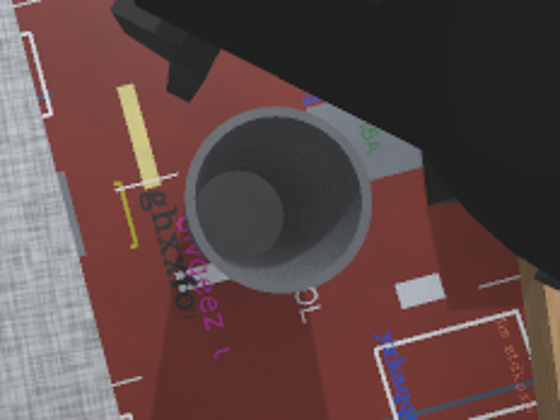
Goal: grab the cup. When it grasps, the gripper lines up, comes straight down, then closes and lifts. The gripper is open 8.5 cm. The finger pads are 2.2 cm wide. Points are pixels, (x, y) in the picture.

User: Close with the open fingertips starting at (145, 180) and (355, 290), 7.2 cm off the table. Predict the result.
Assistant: It's held firmly, and lifts cleanly.
